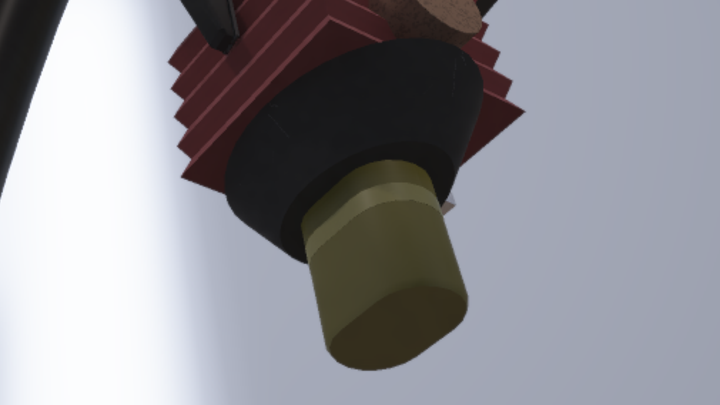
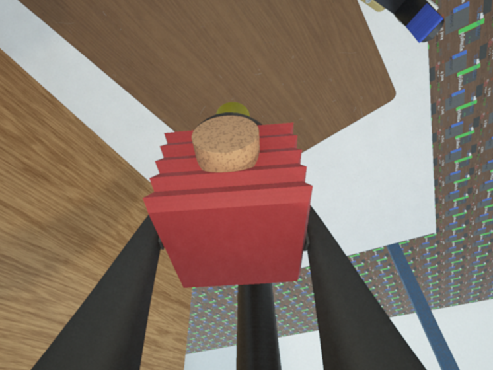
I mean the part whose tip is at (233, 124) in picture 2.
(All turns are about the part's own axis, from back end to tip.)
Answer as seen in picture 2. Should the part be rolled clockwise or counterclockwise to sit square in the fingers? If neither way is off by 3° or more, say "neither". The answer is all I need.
Clockwise

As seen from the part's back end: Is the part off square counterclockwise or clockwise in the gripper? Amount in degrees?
Counterclockwise, 6°
